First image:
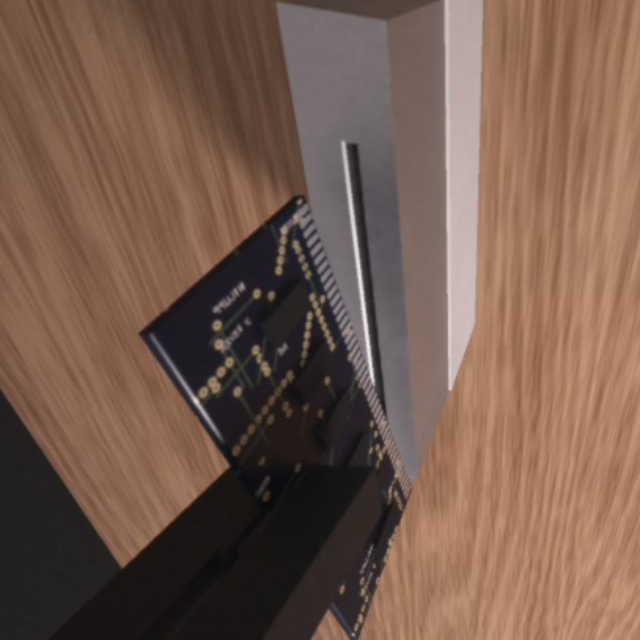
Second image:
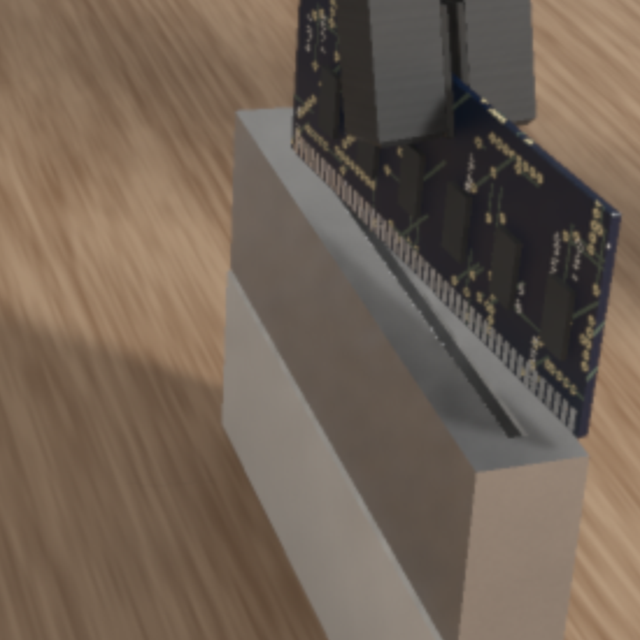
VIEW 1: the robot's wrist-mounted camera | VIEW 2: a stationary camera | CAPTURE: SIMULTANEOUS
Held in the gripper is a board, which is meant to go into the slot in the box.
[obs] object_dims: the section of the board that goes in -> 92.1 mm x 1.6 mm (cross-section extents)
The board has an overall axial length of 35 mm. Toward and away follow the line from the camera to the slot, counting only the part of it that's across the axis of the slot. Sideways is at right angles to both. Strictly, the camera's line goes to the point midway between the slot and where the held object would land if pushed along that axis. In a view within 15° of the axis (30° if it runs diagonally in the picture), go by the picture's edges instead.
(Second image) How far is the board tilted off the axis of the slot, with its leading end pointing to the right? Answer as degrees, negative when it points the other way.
0
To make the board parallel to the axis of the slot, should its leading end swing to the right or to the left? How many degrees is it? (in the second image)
0°
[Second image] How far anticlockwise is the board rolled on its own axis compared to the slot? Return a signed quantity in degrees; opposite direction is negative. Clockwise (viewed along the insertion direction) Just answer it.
8
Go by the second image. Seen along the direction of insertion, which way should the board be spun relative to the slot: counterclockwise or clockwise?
It should be spun clockwise.
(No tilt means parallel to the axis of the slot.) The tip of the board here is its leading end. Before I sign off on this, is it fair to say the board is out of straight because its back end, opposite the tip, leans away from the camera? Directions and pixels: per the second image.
No
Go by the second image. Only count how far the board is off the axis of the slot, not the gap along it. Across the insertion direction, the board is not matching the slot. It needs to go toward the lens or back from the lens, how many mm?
Back from the lens, 7 mm.
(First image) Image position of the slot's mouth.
[372, 336]
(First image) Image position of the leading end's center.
[366, 374]
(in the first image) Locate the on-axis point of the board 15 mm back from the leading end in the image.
[336, 431]
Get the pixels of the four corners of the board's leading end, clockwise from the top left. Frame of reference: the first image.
[300, 206], [308, 206], [410, 483], [404, 483]
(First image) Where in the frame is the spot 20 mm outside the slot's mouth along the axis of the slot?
[330, 406]
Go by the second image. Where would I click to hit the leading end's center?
[423, 278]
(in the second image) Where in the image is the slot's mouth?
[405, 279]
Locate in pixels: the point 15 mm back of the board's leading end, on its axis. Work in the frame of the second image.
[431, 191]
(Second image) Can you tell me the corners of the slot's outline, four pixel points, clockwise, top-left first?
[314, 161], [326, 161], [519, 427], [505, 429]
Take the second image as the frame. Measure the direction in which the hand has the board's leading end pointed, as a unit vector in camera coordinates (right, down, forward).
[-0.12, 0.85, 0.51]
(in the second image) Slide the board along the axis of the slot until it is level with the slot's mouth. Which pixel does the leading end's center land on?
[421, 302]
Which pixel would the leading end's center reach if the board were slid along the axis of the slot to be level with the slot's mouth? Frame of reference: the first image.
[374, 360]
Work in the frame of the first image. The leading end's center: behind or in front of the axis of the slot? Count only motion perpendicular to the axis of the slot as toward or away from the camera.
Behind
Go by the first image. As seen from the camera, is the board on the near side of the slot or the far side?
far
